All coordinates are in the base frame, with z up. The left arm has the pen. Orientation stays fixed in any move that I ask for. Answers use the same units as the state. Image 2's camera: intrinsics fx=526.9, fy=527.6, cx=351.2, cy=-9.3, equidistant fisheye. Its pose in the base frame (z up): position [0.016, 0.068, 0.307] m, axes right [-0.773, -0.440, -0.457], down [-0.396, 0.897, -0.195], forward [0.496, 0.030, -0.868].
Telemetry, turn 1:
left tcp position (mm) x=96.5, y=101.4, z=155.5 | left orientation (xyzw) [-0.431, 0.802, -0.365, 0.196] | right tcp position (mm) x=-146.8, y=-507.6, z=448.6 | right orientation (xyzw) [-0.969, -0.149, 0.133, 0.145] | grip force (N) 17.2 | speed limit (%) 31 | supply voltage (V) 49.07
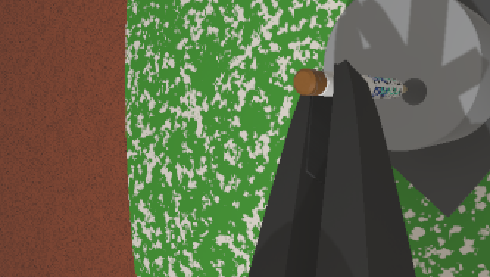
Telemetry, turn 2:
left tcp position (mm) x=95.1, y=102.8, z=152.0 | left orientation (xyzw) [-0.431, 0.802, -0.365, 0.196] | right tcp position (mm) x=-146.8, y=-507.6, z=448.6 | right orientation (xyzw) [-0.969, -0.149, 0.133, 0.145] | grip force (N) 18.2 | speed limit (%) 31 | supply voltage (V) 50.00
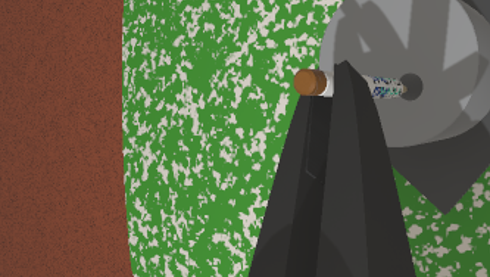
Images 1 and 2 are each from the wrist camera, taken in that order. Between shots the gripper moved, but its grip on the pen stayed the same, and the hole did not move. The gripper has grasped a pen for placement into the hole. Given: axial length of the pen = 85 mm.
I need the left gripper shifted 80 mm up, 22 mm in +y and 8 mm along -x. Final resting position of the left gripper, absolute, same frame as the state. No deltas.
x=87.1, y=124.8, z=232.0

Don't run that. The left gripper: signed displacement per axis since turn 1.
x=-1.4, y=1.4, z=-3.5

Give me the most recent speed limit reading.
31%
